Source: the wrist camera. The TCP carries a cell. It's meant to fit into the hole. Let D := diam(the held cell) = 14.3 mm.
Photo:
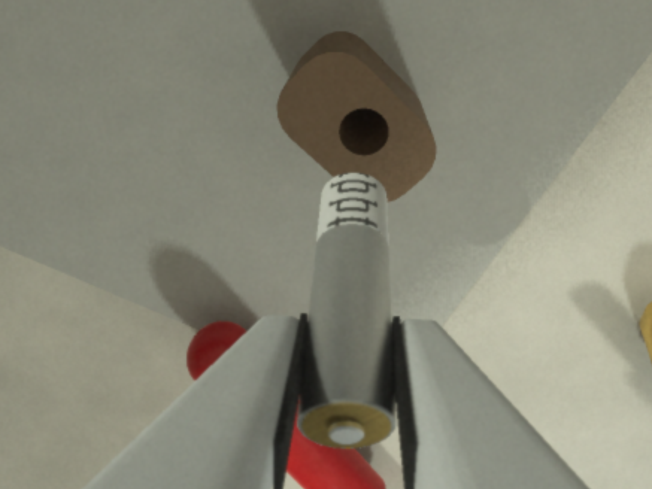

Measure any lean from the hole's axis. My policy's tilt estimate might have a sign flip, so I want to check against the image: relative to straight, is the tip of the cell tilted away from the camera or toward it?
The tip is tilted toward the camera.
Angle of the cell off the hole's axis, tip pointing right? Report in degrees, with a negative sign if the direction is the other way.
0
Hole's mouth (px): (363, 132)
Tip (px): (354, 196)
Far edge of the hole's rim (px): (363, 155)
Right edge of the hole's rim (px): (388, 132)
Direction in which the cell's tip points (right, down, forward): [-0.01, -0.60, 0.80]
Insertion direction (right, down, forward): [-0.02, -0.37, 0.93]
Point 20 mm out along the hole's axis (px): (364, 157)
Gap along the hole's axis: 44.3 mm
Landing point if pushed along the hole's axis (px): (356, 131)
